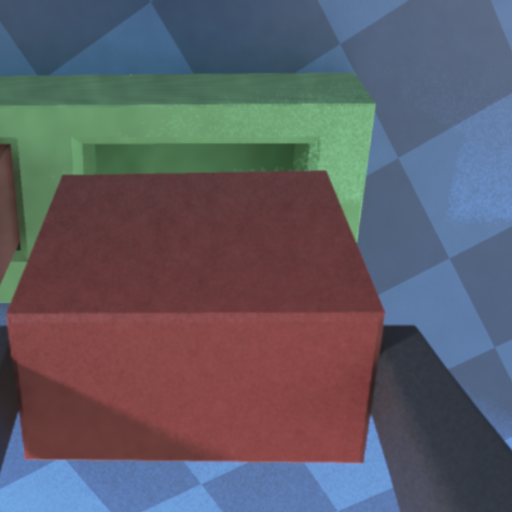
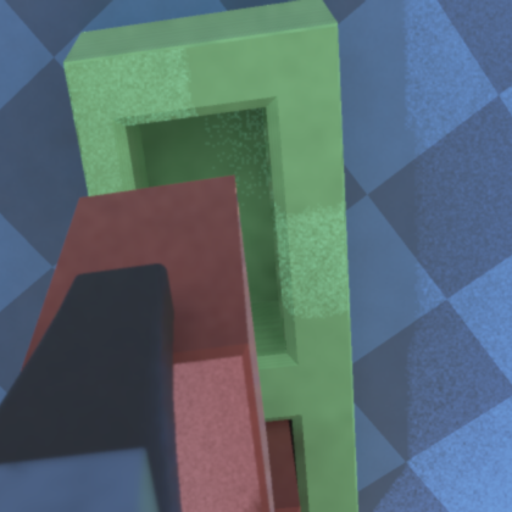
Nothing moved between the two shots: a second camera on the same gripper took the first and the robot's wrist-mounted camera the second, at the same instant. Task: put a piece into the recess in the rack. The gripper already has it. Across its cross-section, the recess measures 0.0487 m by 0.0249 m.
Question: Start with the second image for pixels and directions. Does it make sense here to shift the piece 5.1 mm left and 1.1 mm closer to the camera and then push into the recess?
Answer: No. That move goes the wrong way. Move the piece 5.1 mm right and 1.1 mm closer to the camera. Then slide it straight in.
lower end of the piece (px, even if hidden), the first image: (192, 232)
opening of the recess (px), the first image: (193, 202)
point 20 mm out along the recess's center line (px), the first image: (193, 237)
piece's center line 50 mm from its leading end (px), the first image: (191, 372)
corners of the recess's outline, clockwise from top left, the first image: (81, 146), (311, 145), (300, 255), (86, 254)
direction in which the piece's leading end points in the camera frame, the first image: [0.07, -0.54, 0.84]
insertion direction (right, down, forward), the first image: [0.07, -0.54, 0.84]
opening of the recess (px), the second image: (211, 251)
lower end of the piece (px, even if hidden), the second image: (180, 326)
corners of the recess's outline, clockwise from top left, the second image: (124, 129), (266, 109), (287, 357), (164, 371)
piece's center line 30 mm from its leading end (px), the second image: (175, 424)
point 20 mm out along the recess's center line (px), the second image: (211, 295)
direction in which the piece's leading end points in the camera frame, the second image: [0.03, -0.54, 0.84]
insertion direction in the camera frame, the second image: [0.03, -0.54, 0.84]
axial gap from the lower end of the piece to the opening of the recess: 29.9 mm
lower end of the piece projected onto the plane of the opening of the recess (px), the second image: (183, 256)
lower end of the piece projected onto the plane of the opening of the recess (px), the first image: (192, 179)
